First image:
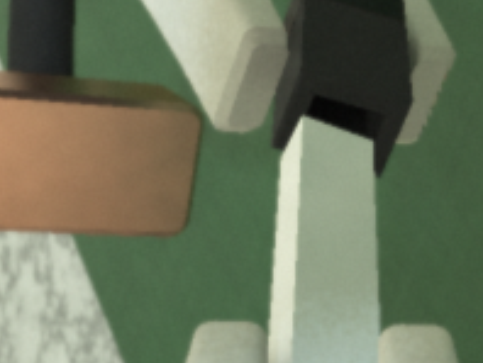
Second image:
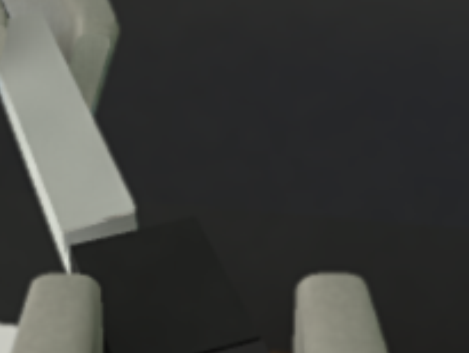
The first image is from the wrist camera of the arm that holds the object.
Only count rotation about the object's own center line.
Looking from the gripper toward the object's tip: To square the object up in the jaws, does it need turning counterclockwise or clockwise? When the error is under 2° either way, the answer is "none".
Counterclockwise
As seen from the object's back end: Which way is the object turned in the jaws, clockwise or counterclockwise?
Clockwise
